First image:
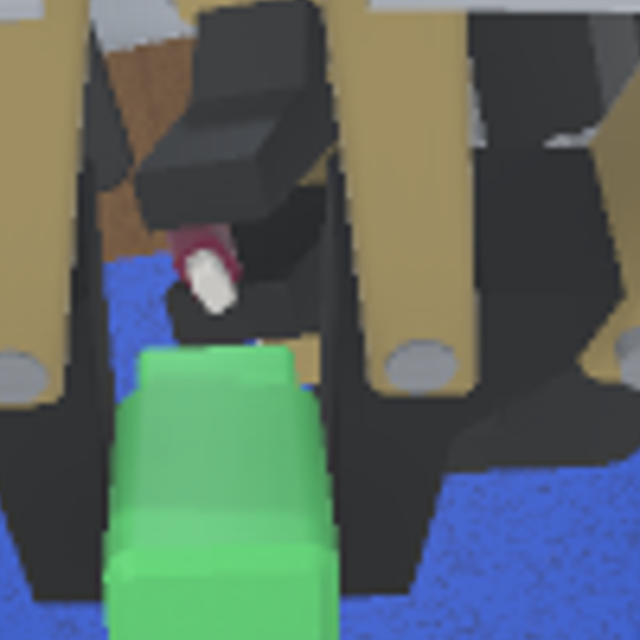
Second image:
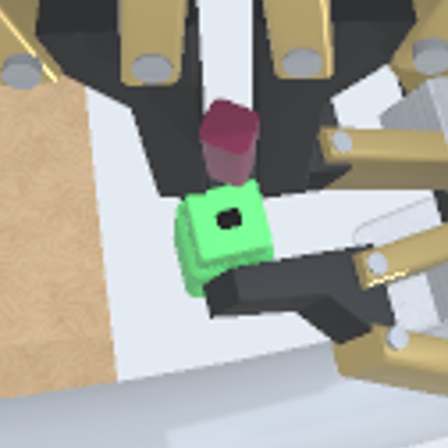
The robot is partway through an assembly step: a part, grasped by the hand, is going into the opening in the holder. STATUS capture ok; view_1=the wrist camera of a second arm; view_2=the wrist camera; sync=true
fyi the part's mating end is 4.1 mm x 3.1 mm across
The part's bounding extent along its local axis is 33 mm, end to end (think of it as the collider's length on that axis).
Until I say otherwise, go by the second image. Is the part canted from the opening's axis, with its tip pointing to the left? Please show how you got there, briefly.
Tip at (231, 175)
30 mm back along its center line: (229, 131)
If it were straight, that would be at (250, 106)
The difference has a component of 20.8 px to the left
At about 8.03 px/mm, that's 20.8 / 8.03 = 2.6 mm
Its tail end leans asin(2.6 / 30) = 5° that way, so its tip points to the right
=> No

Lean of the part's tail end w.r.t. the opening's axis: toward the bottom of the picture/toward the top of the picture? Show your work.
Tip at (231, 175)
30 mm back along its center line: (229, 131)
If it were straight, that would be at (250, 106)
The difference has a component of 24.0 px toward the bottom of the picture
At about 7.63 px/mm, that's 24.0 / 7.63 = 3.1 mm
Its tail end leans asin(3.1 / 30) = 6° that way, so its tip points toward the top of the picture
=> Down

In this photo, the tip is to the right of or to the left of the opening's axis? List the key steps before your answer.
Tip at (231, 175), opening at (229, 219)
Gap along the axis ≈ 29.9 mm
Pushed straight in, it lands at (218, 221)
Its miss has a component of 10.6 px to the left
Scale that way ≈ 5.47 px/mm
Offset = 10.6 / 5.47 = 1.9 mm
=> Left
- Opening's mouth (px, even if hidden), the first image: (218, 418)
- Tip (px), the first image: (214, 292)
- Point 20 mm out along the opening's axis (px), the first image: (215, 316)
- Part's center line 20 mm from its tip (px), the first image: (198, 235)
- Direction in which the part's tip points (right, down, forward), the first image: [0.10, 0.49, -0.87]
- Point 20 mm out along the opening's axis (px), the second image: (238, 189)
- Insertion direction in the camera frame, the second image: [-0.09, 0.24, 0.97]
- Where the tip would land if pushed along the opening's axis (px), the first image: (217, 439)

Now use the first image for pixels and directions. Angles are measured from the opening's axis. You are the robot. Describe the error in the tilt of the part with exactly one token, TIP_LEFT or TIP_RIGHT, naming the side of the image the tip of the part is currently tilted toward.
TIP_RIGHT

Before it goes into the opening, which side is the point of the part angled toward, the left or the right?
It's angled toward the right.
